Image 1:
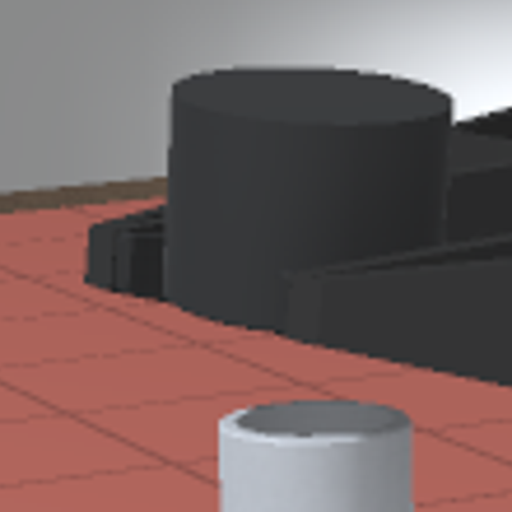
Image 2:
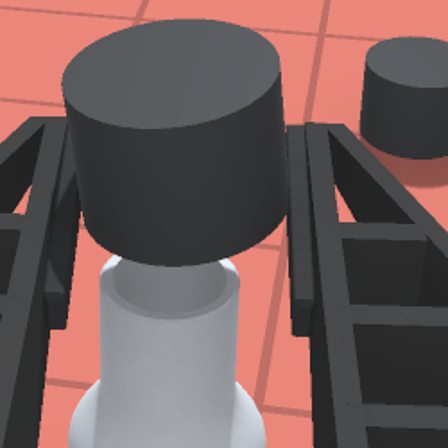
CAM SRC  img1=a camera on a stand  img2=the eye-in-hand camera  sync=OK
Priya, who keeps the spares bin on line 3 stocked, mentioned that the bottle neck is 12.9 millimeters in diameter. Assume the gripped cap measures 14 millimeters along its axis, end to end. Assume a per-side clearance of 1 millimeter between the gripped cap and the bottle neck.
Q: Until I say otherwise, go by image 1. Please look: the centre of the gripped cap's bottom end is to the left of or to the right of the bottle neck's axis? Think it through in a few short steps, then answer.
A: Leading end at (300, 298), bottle neck at (314, 419)
Gap along the axis ≈ 8.0 mm
Pushed straight on, it lands at (303, 415)
Its miss has a component of 11.2 px to the left
Scale that way ≈ 15.02 px/mm
Offset = 11.2 / 15.02 = 0.7 mm
Final answer: Left

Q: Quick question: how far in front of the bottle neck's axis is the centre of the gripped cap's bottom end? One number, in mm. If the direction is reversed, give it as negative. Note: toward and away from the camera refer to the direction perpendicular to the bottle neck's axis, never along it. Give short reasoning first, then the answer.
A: Image 1: leading end at (300, 298), bottle neck at (314, 419)
Image 2: leading end at (186, 205), bottle neck at (169, 277)
Let g be the gap along the axis, d the offset away from image 1's camera, and s the offset to the right in image 1
s ≈ -0.7 mm
In image 1 it looks 8.0 mm out along the axis: 0.98 g + 0.21 d = 8.0
In image 2 it looks 1.4 mm across the axis (right is positive): 0.82 d - 0.57 s = 1.4
Solving: g = 7.9 mm, d = 1.2 mm
Final answer: -1.2

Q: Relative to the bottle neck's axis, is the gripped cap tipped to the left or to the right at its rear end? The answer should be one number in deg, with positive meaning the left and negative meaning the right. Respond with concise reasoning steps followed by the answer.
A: Leading end at (300, 298)
10 mm back along its center line: (309, 151)
If it were straight, that would be at (296, 149)
The difference has a component of 12.6 px to the right
At about 15.3 px/mm, that's 12.6 / 15.3 = 0.8 mm
Its rear end leans asin(0.8 / 10) = 5° that way, so its leading end points to the left
Final answer: -5

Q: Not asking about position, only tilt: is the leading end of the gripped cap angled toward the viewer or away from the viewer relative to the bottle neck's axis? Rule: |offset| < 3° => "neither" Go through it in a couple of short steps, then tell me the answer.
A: If it were straight, the gripped cap would be seen about 80° from end-on
It's seen about 75° from end-on
Its rear end leans 80 - 75 = 5° toward the viewer, so its leading end points away from the viewer
Final answer: Away
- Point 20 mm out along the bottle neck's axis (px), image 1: (307, 119)
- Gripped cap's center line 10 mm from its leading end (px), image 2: (174, 108)
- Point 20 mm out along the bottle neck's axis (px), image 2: (172, 85)
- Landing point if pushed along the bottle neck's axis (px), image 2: (184, 278)
